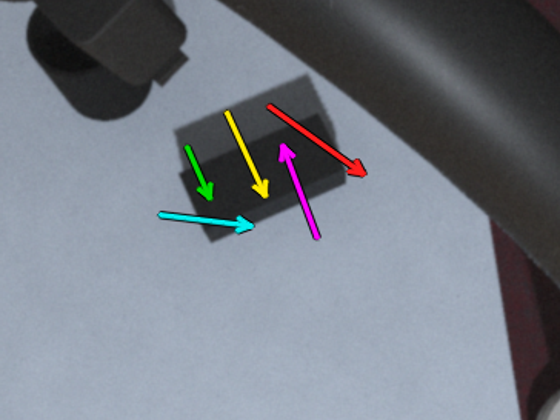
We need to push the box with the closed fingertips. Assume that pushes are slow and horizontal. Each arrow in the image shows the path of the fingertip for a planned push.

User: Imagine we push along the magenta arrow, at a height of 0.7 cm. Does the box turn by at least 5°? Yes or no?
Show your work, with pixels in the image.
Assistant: The push goes from (317, 237) to (282, 146).
In the image, it goes mostly up.
The center of mass is at (264, 178). Projected to the push's height, it's at (265, 183).
The push's line passes right of the center of mass.
Pushing up, right of the center of mass, turns it counterclockwise.
Answer: Yes
